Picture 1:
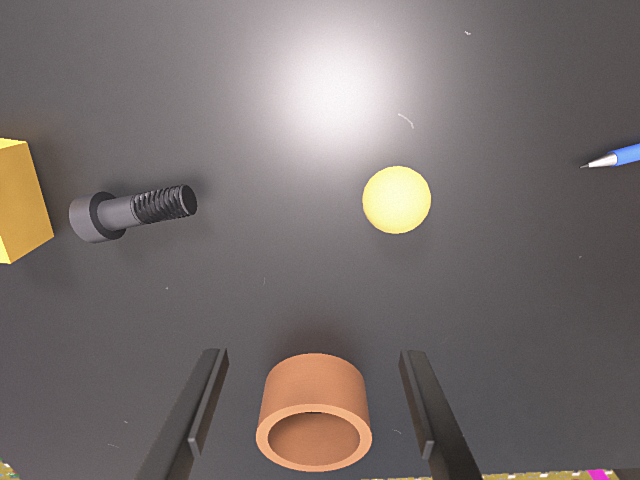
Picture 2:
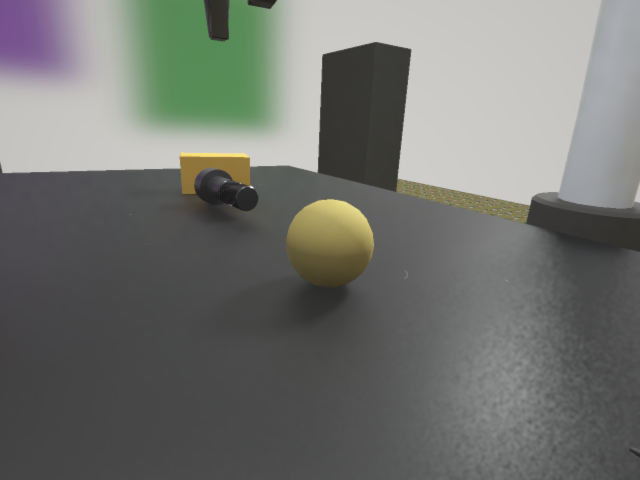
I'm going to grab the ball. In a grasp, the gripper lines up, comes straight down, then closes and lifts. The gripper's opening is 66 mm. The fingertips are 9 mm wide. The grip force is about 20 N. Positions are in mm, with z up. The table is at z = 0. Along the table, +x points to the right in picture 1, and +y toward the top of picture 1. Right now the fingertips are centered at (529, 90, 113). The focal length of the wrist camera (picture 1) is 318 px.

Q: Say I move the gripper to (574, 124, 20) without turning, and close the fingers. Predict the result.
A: It's held firmly, and lifts cleanly.

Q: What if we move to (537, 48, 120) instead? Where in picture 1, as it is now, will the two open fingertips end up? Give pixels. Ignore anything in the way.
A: (256, 439) and (410, 440)

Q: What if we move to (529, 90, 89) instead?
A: (241, 314) and (388, 315)
